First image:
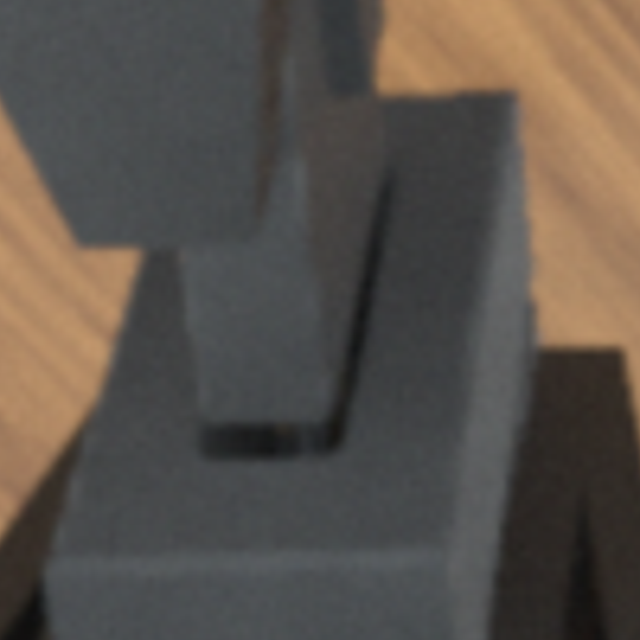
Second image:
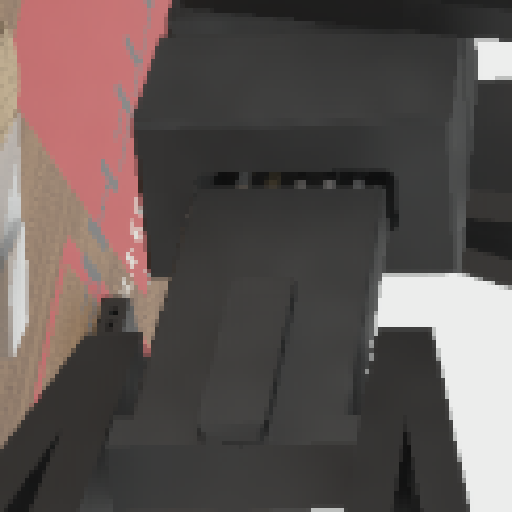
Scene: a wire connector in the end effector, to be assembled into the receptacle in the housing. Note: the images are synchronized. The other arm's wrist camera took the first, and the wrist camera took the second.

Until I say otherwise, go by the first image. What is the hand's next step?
It's lined up and straight, so slide it straight in.
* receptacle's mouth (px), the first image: [302, 302]
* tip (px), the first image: [299, 282]
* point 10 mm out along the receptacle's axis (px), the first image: [275, 82]
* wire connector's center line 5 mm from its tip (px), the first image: [286, 173]
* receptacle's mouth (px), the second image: [297, 202]
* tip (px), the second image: [292, 210]
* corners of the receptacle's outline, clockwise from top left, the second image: [195, 173], [395, 169], [398, 231], [201, 234]
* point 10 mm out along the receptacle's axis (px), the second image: [274, 315]
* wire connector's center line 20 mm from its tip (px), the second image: [239, 457]
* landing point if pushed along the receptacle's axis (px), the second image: [293, 203]
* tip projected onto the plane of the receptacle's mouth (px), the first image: [301, 296]

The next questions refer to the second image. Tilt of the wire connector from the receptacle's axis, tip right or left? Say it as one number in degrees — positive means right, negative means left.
0
